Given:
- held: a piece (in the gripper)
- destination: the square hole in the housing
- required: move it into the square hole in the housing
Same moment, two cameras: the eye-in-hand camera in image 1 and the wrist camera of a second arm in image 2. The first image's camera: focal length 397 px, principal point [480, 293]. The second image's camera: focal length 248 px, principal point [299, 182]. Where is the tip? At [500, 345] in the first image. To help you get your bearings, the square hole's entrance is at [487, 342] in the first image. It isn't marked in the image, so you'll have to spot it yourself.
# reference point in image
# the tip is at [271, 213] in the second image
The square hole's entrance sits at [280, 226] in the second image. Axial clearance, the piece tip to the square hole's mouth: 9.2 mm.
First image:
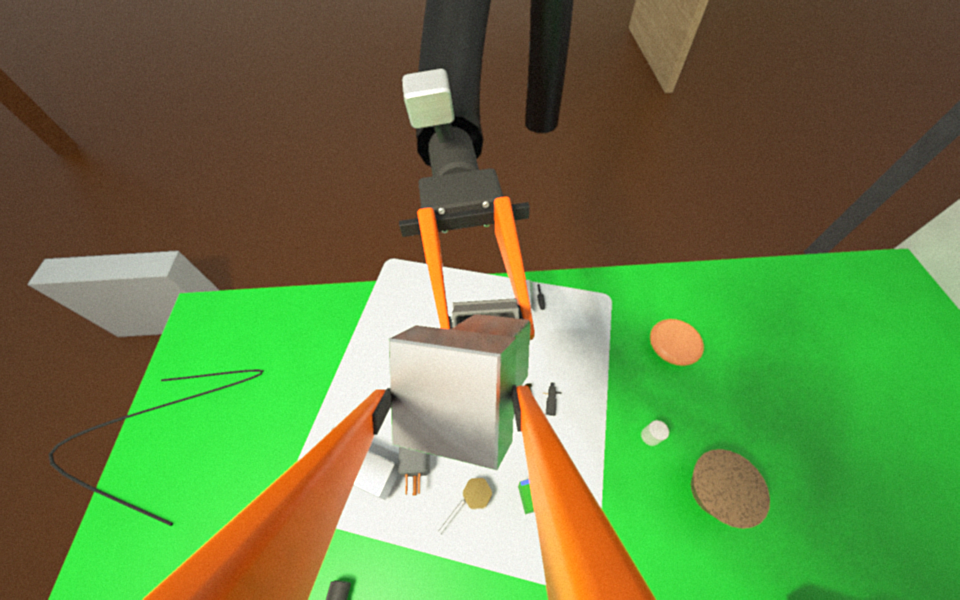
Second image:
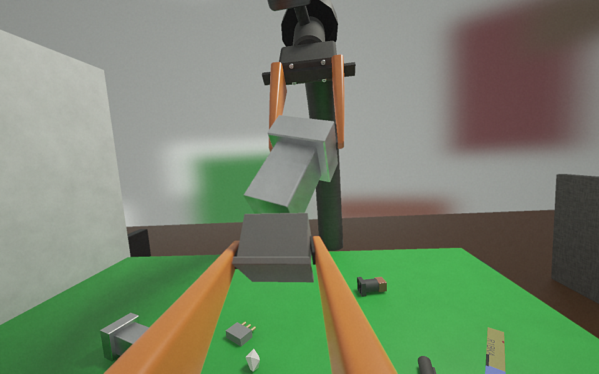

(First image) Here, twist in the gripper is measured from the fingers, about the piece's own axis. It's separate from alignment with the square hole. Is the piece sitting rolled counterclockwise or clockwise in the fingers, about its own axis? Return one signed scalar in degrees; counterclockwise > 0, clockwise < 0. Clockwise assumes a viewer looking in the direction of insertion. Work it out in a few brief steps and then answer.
Across its tip, its midline runs from [473, 341] to [529, 349]
Square in the fingers, that would run from [473, 343] to [529, 348]
So it's rolled about 3° clockwise
Answer: -3
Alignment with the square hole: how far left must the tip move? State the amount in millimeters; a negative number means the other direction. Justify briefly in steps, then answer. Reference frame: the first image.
Tip at [500, 345], square hole at [487, 342]
Gap along the axis ≈ 9.2 mm
Pushed straight in, it lands at [499, 341]
Its miss has a component of 12.7 px right
Scale that way ≈ 1.75 px/mm
Offset = 12.7 / 1.75 = 7.3 mm
Answer: +7.3
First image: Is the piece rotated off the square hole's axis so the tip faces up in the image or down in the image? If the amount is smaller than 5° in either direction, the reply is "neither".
neither
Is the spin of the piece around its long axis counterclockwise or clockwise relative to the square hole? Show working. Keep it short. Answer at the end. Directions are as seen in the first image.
Across its tip, its midline runs from [473, 341] to [529, 349]
Matched to the square hole, that would run from [473, 344] to [529, 346]
So it's rolled about 5° clockwise
Answer: clockwise
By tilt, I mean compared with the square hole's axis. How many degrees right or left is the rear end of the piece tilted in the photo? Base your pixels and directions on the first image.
20° left.
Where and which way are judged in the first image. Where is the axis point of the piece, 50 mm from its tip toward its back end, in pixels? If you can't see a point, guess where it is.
[465, 380]
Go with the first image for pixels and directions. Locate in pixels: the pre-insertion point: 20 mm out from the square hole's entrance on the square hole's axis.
[487, 352]
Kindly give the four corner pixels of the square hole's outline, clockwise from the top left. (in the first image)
[455, 316], [514, 312], [517, 369], [460, 372]
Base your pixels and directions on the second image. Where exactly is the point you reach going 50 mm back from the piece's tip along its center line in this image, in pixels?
[299, 160]
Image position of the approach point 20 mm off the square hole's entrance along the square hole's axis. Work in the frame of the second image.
[282, 199]
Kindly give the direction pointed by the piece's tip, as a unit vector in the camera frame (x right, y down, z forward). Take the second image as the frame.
[-0.38, 0.77, -0.52]
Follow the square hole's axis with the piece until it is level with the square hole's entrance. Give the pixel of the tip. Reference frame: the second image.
[269, 226]
